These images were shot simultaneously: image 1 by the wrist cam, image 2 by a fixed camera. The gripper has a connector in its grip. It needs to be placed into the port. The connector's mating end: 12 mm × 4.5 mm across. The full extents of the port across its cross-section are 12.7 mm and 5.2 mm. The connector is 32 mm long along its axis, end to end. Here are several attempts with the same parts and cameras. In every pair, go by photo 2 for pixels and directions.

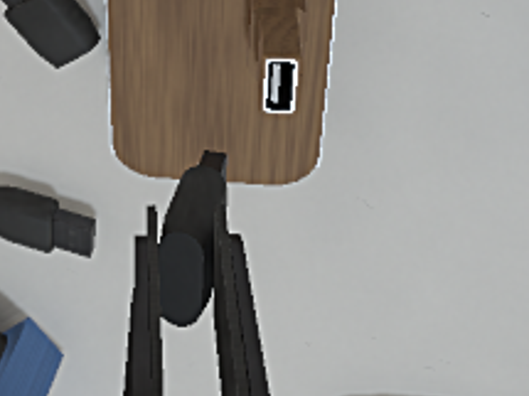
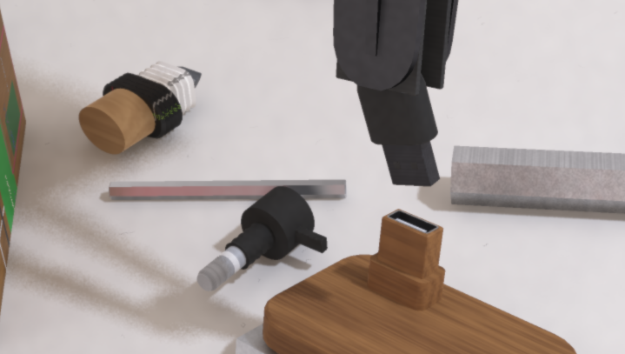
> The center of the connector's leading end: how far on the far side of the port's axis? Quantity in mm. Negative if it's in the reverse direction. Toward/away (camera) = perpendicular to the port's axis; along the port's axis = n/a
-15
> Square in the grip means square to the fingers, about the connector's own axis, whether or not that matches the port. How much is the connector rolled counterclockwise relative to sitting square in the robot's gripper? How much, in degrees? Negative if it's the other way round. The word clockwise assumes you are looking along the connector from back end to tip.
-3
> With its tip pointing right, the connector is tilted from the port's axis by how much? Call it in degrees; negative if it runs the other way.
20

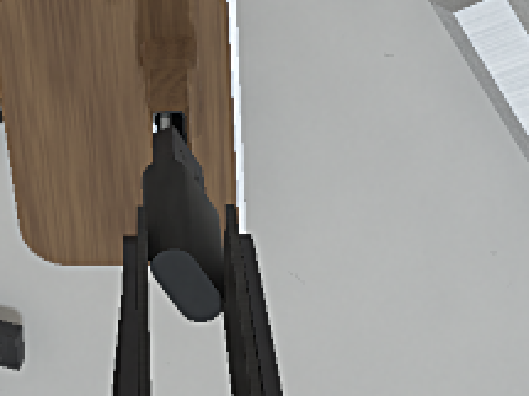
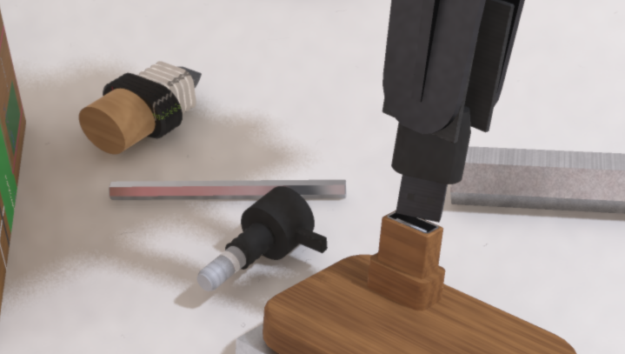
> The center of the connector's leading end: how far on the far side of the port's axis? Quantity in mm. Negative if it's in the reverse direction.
1
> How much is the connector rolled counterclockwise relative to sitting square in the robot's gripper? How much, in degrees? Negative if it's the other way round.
29
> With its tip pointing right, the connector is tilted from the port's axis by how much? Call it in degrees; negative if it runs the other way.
-3
